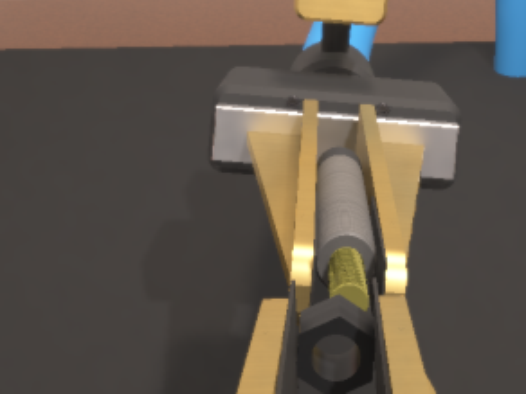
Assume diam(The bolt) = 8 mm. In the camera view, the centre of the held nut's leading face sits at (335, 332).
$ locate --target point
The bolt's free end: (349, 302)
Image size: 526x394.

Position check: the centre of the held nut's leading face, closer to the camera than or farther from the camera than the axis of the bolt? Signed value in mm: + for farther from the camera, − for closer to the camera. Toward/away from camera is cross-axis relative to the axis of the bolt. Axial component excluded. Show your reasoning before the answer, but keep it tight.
Leading end at (335, 332), bolt at (349, 302)
Gap along the axis ≈ 14.9 mm
Pushed straight on, it lands at (333, 290)
Its miss has a component of 13.0 px closer to the camera
Scale that way ≈ 5.0 px/mm
Offset = 13.0 / 5.0 = 2.6 mm
Final answer: -2.6
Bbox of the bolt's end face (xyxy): [329, 283, 368, 322]
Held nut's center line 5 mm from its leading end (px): (335, 351)
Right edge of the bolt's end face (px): (368, 301)
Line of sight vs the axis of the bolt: 27°
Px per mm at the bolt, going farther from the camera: 5.0
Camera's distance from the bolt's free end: 15.4 cm
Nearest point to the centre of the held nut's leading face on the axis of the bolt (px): (352, 346)
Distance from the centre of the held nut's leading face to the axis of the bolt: 3.9 mm
